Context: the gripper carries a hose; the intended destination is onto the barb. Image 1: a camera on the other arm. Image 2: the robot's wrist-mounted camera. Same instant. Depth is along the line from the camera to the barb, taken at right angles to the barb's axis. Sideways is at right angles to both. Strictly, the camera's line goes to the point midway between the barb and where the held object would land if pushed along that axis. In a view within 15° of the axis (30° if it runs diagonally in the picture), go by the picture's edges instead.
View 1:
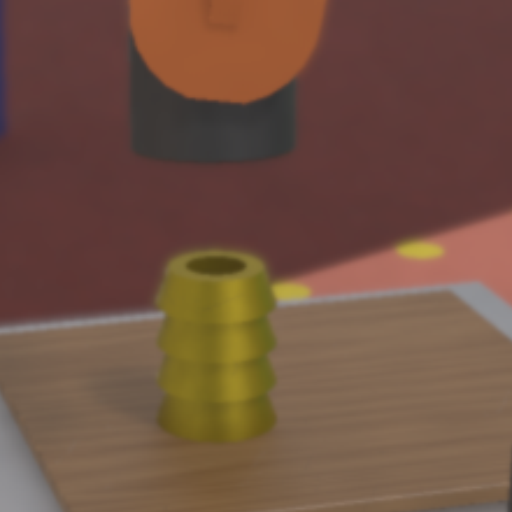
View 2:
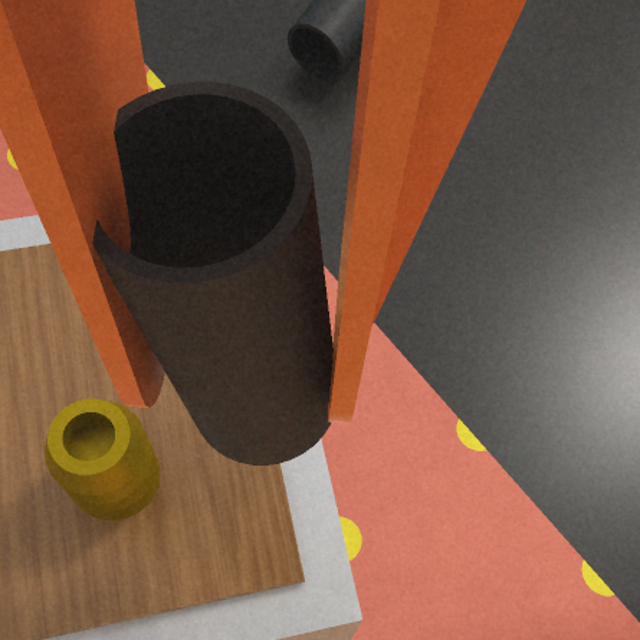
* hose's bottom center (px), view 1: (213, 149)
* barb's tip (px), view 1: (216, 265)
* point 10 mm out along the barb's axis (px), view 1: (215, 185)
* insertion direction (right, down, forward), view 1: [0.02, 0.97, 0.25]
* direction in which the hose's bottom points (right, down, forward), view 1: [0.02, 0.99, 0.15]
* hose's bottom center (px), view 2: (265, 396)
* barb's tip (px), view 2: (88, 436)
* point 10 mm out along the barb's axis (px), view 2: (72, 410)
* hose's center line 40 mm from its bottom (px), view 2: (200, 201)
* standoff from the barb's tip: 2.16 cm
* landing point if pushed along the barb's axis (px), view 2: (268, 452)
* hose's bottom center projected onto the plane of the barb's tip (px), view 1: (213, 340)
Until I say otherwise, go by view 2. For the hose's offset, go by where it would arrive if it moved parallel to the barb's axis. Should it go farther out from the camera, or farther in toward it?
Farther out from the camera, 11.5 mm.
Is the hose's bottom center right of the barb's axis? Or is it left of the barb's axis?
right
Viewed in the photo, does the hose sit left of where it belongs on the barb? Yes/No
No
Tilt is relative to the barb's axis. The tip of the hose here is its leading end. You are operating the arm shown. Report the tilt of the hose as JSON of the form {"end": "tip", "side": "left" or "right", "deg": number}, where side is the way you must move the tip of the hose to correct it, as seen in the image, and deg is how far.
{"end": "tip", "side": "left", "deg": 5.3}
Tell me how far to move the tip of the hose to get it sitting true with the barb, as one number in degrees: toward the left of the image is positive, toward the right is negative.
5.3°
